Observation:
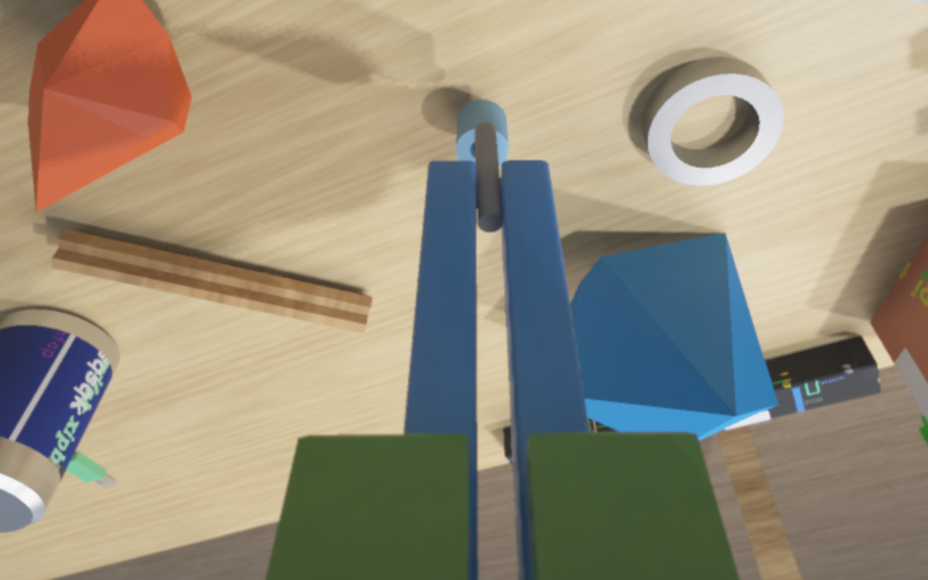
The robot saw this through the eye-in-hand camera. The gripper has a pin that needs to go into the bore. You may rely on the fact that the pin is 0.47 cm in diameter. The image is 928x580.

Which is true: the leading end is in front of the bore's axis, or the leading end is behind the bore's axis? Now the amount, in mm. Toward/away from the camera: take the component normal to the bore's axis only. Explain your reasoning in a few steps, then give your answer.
Leading end at [485, 131], bore at [482, 150]
Gap along the axis ≈ 4.5 mm
Pushed straight in, it lands at [485, 120]
Its miss has a component of 29.7 px toward the viewer
Scale that way ≈ 3.71 px/mm
Offset = 29.7 / 3.71 = 8.0 mm
Answer: 8.0 mm in front

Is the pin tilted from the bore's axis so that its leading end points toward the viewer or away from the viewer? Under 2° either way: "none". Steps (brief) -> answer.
Leading end at [485, 131]
20 mm back along its center line: [488, 189]
If it were straight, that would be at [486, 190]
The difference has a component of 0.8 px toward the viewer
At about 4.07 px/mm, that's 0.8 / 4.07 = 0.2 mm
Its rear end leans asin(0.2 / 20) = 1° that way, so its leading end points away from the viewer
Answer: none
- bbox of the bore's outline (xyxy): [469, 139, 495, 160]
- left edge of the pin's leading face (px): [474, 132]
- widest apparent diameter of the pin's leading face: 22 px
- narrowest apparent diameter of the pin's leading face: 18 px
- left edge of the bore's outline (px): [469, 150]
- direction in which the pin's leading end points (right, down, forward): [-0.03, -0.63, 0.78]
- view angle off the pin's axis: 33°
